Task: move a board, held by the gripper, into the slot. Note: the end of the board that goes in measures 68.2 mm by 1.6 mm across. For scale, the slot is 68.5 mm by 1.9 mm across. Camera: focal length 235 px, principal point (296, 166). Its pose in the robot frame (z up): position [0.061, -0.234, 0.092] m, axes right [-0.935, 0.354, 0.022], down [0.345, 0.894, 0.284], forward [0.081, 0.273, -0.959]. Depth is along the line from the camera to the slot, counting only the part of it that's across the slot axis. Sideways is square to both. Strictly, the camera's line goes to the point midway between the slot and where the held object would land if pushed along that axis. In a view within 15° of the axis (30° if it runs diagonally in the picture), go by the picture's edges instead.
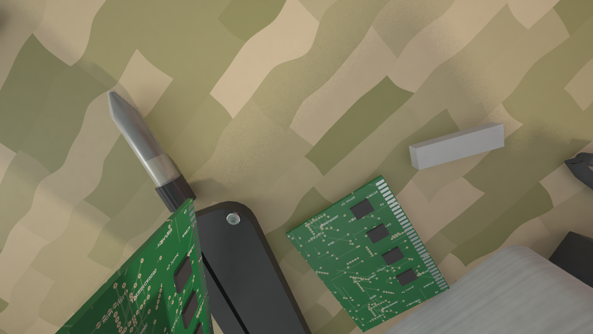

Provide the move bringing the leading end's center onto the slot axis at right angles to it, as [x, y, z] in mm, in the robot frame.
[2.7, 28.2, 0.0]

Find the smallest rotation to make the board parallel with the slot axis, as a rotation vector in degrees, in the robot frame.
[2, -2, 0]

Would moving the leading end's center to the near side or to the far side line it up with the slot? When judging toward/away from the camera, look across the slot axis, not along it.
Far side

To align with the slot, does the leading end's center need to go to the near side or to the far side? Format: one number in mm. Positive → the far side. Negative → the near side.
23

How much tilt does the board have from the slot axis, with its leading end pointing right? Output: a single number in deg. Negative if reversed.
0.5

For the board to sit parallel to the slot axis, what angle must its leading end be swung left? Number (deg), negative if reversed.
0.5

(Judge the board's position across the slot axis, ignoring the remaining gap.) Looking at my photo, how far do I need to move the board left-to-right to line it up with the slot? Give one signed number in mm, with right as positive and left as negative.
+17 mm

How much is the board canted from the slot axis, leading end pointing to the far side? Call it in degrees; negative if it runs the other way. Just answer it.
-2.5

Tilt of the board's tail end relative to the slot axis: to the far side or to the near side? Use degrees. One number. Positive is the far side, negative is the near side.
2.5

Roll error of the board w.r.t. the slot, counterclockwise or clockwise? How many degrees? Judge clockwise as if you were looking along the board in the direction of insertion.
20.7° clockwise

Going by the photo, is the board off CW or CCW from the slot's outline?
It's off 20.7° CW.

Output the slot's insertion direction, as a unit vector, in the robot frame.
[0.00, 0.00, -1.00]

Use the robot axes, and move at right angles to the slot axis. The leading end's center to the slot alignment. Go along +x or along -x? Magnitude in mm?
3 mm +x

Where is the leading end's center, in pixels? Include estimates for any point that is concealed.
(203, 279)

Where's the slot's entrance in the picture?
(235, 312)

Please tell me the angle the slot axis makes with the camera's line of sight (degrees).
49.0

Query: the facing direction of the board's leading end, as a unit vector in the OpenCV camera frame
[0.00, -0.32, 0.95]

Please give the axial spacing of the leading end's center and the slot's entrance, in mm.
10

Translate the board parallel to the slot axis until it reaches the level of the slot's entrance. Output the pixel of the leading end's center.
(212, 261)

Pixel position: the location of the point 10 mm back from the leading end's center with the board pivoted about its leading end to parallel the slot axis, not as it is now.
(193, 301)
